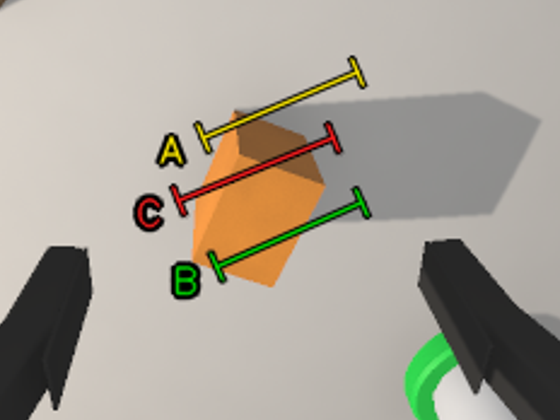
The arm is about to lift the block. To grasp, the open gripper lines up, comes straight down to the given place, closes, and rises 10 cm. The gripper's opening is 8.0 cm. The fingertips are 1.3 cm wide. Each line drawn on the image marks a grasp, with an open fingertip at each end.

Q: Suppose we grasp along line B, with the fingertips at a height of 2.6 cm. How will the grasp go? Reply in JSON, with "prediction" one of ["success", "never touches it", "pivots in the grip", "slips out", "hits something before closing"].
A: {"prediction": "slips out"}
